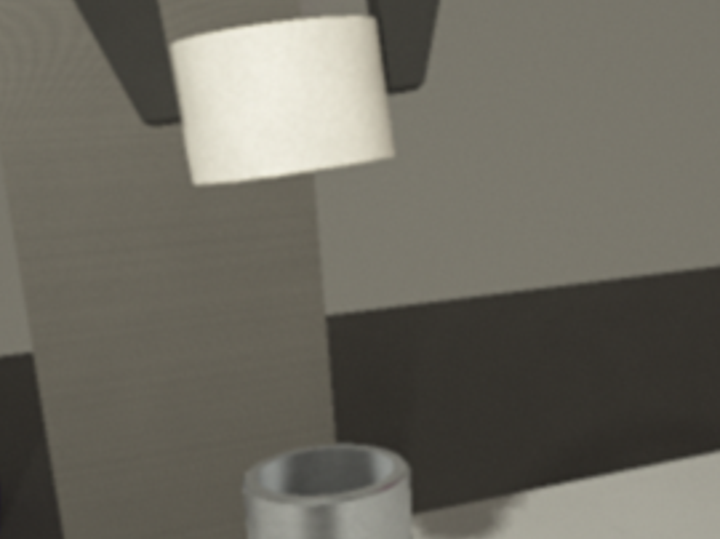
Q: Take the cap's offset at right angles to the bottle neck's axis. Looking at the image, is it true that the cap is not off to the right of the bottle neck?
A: Yes
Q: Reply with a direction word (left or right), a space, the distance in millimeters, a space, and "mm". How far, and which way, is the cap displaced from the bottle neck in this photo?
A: left 0.8 mm
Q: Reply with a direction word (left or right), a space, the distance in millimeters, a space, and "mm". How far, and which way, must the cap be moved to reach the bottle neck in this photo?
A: right 0.8 mm
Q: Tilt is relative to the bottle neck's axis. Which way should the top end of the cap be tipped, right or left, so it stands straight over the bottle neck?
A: It should be tipped right.
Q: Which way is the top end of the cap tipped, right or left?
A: It's tipped left.
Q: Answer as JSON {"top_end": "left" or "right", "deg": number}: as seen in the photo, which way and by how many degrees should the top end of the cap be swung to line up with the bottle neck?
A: {"top_end": "right", "deg": 5}
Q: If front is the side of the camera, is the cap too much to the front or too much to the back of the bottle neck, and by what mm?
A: Too much to the back, 9.2 mm.
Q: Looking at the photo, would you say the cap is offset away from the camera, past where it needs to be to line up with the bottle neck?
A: Yes
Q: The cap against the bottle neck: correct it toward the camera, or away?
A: toward the camera
